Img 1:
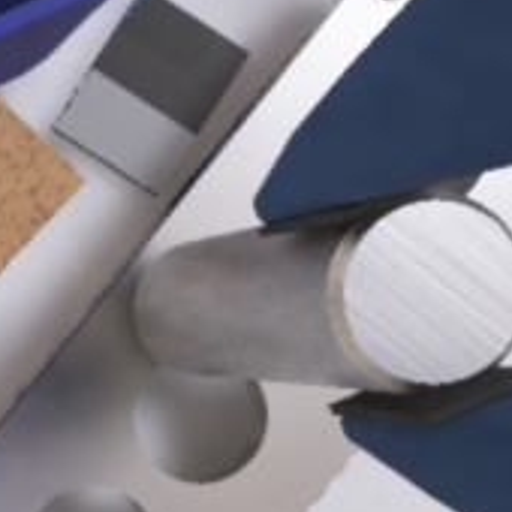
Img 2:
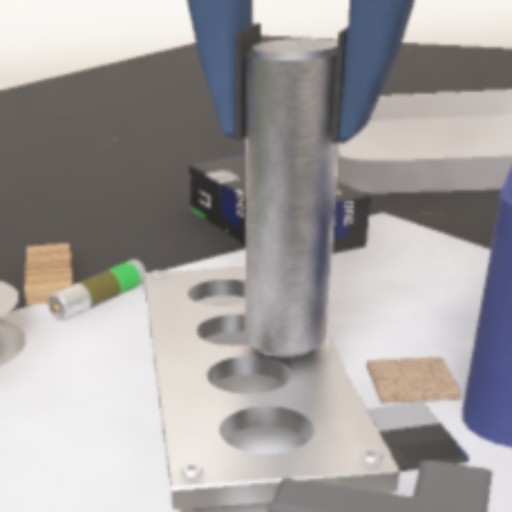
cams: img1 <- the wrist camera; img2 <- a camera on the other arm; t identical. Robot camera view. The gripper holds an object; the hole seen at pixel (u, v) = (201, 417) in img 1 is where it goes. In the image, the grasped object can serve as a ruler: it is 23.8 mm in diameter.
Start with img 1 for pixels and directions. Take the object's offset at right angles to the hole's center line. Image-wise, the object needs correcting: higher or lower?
Lower

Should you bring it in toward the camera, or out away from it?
Out away from it

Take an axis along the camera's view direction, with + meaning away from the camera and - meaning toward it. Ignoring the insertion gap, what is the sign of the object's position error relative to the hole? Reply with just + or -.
-
